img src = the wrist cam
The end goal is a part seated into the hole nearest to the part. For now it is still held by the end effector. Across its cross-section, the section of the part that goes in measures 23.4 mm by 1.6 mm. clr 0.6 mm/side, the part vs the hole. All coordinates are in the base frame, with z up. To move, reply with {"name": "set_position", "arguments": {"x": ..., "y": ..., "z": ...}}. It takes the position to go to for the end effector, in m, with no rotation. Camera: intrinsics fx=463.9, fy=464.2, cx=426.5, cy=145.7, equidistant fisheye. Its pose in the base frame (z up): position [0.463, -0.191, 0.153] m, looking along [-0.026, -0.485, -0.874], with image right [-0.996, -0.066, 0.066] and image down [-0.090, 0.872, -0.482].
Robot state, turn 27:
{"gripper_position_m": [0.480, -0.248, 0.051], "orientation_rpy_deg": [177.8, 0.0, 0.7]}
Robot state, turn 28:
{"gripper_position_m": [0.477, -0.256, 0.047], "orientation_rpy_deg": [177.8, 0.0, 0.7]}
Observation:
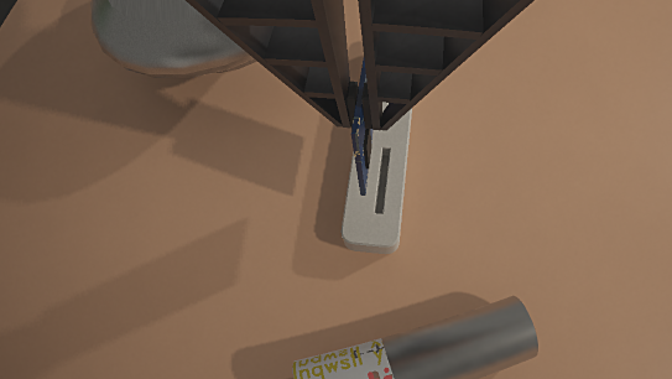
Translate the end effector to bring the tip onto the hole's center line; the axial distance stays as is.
{"name": "set_position", "arguments": {"x": 0.472, "y": -0.256, "z": 0.047}}

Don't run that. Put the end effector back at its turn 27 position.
{"name": "set_position", "arguments": {"x": 0.480, "y": -0.248, "z": 0.051}}
